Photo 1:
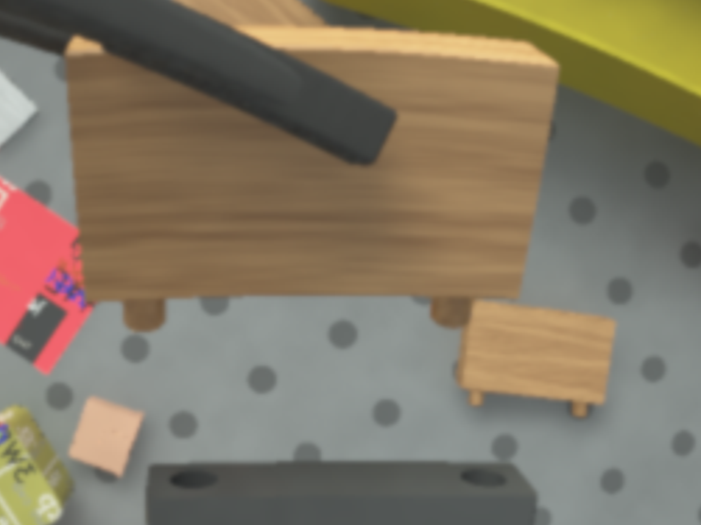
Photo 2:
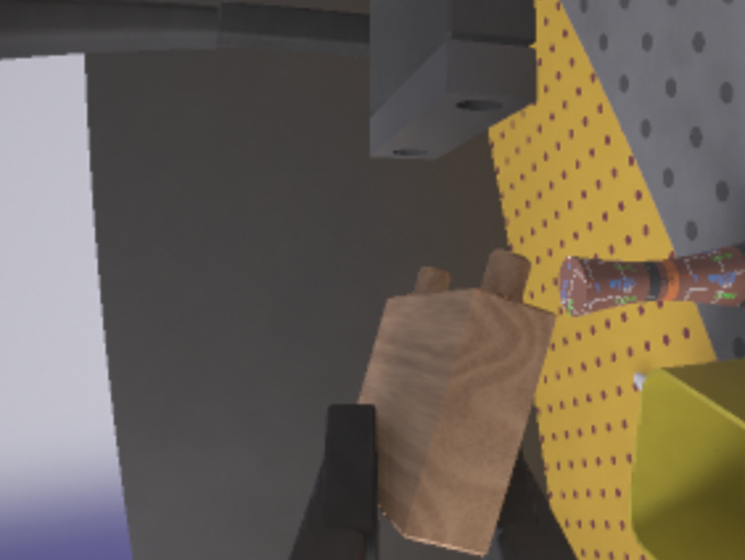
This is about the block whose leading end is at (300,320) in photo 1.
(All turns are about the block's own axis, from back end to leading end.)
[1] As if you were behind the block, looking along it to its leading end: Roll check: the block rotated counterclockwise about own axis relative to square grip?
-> no
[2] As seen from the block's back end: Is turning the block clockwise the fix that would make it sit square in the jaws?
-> no
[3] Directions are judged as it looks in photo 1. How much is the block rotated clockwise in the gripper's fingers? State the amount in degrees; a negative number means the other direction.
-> +10
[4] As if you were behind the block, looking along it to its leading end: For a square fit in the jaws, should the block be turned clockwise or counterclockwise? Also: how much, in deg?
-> counterclockwise, 10 degrees
